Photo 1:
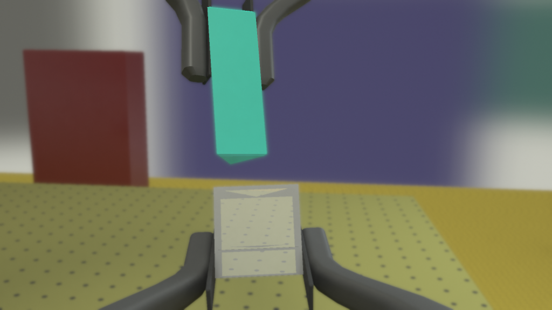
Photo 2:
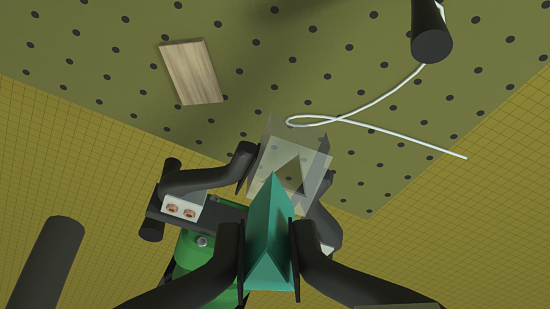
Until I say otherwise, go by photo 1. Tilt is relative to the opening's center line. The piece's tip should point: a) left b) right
a
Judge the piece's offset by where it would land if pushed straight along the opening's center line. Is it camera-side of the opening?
Yes.
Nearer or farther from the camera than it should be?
nearer
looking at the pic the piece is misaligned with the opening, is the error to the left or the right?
to the left
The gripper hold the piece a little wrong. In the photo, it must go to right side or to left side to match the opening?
Right side
